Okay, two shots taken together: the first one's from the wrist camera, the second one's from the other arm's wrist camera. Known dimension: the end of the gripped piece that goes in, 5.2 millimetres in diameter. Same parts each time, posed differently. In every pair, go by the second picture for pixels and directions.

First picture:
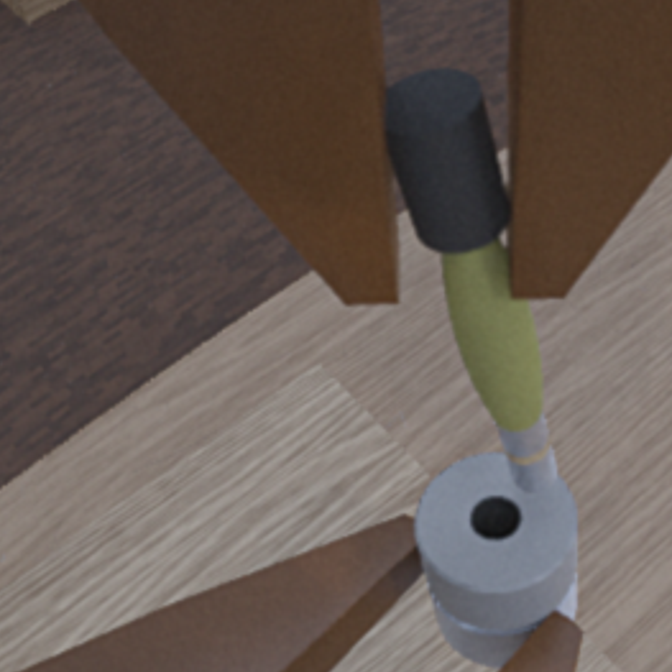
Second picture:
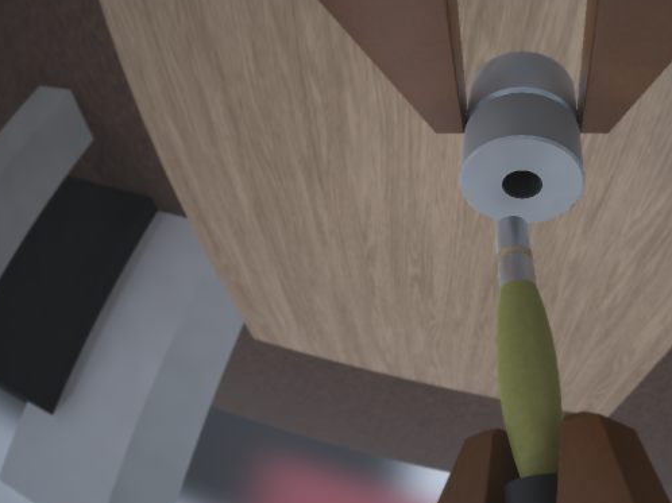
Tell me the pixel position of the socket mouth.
(522, 184)

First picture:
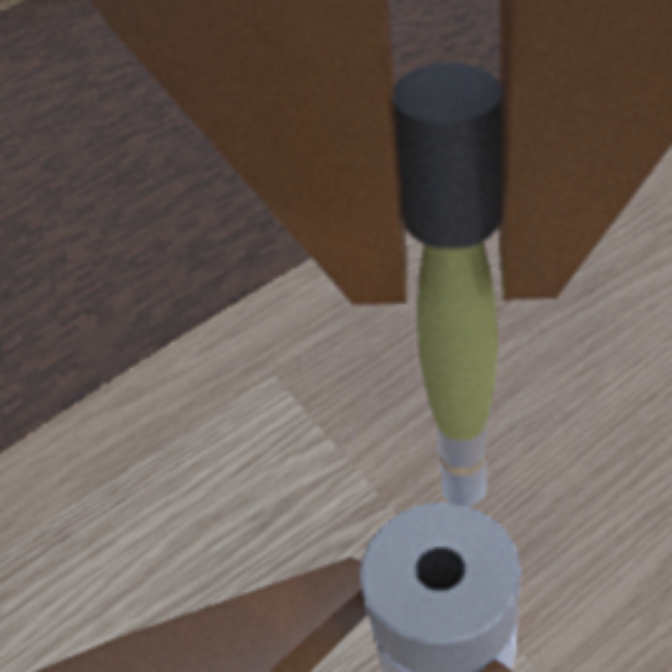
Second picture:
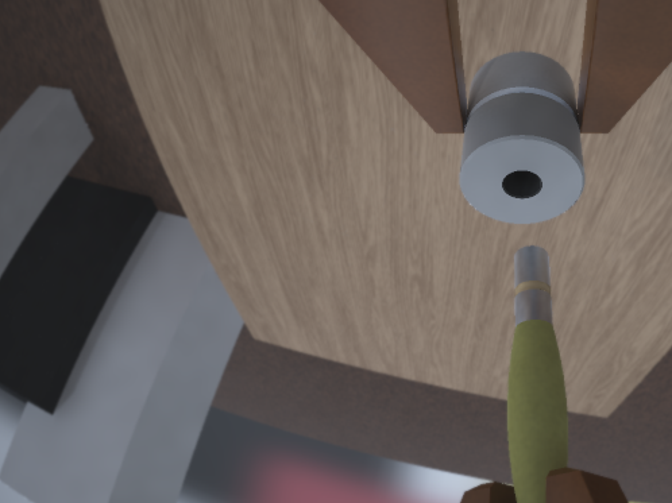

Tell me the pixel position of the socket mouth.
(522, 184)

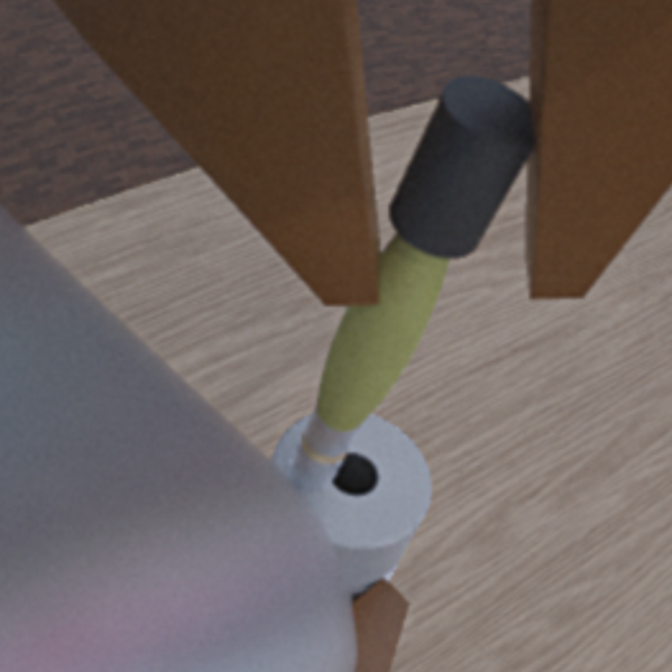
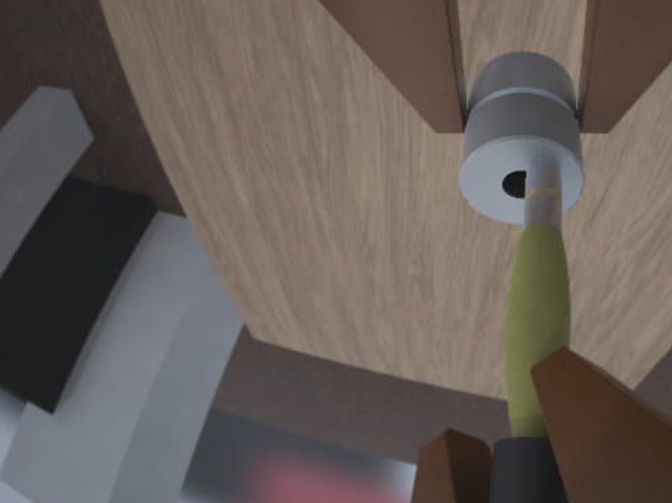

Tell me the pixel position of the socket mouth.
(522, 184)

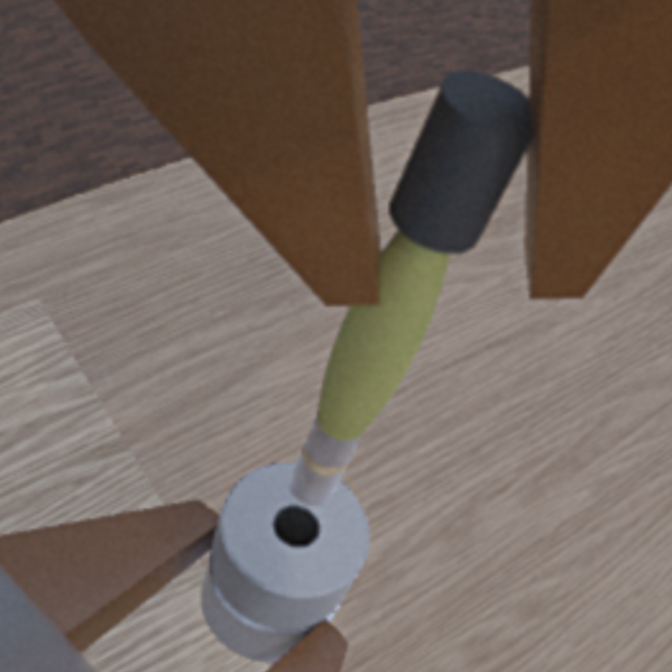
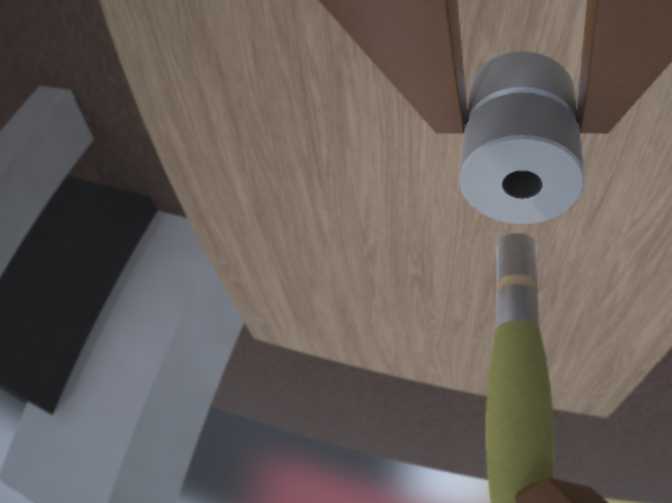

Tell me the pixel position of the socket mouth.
(522, 184)

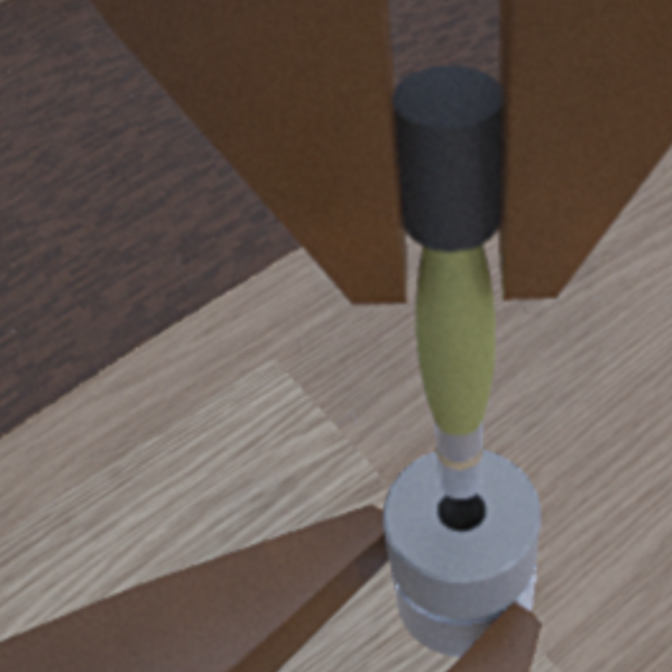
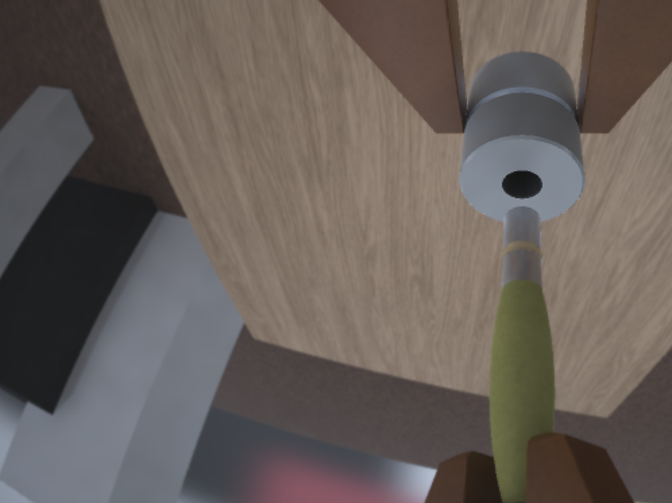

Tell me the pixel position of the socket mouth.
(522, 184)

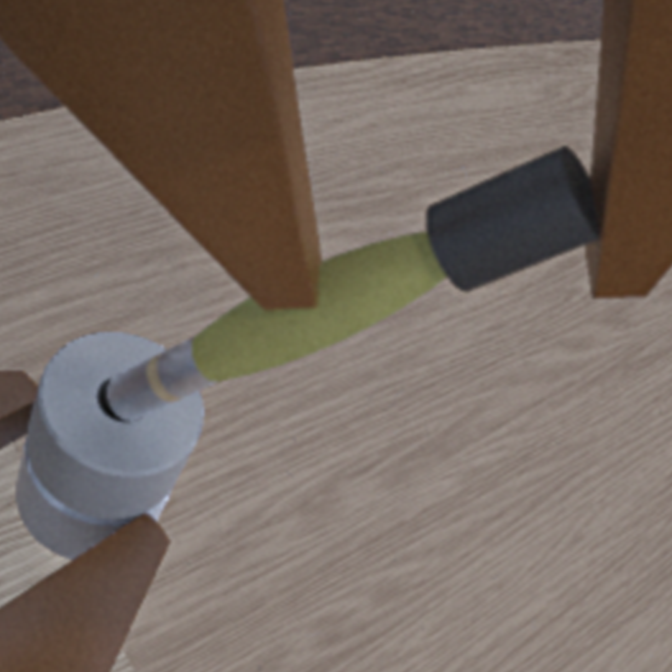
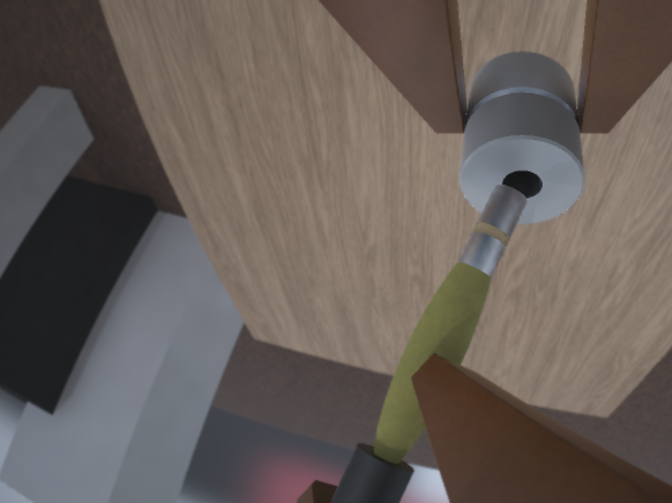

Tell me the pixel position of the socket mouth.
(522, 184)
